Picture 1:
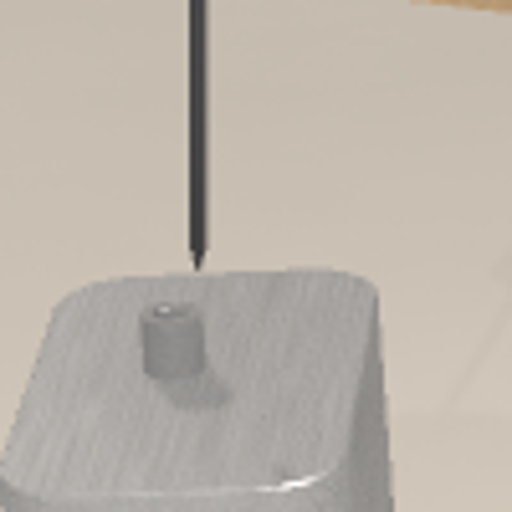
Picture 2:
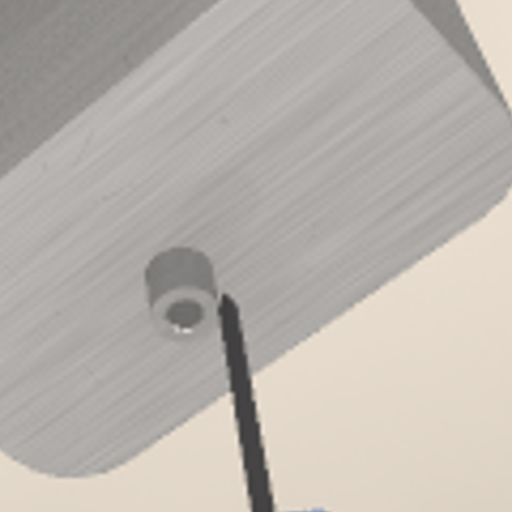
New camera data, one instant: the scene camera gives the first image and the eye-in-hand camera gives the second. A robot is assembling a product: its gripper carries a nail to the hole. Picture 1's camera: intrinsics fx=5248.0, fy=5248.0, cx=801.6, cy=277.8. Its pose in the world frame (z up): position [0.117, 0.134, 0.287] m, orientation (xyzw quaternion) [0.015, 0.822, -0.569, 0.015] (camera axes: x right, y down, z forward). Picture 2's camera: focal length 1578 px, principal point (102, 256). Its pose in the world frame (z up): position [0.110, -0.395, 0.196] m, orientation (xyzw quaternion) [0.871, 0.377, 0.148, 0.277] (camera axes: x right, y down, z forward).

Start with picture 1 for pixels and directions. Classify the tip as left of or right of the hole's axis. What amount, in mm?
4 mm right

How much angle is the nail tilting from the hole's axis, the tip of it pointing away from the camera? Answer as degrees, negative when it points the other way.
3

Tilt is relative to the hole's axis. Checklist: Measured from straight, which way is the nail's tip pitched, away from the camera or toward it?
The tip is pitched 3° away from the camera.

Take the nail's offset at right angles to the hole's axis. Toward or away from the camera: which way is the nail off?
Toward the camera

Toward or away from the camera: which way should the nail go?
Away from the camera

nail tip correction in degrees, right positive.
4

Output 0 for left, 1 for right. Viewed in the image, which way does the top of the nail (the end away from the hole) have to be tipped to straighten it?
0
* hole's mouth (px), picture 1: (170, 312)
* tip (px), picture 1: (198, 272)
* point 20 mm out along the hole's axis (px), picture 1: (156, 155)
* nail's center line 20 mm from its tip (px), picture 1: (198, 114)
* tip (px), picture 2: (225, 293)
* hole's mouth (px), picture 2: (185, 315)
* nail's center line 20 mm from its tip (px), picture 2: (246, 414)
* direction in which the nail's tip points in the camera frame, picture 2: [-0.03, -0.52, 0.86]
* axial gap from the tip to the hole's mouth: 8 mm
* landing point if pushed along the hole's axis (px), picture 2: (216, 245)
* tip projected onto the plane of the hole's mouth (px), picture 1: (204, 336)
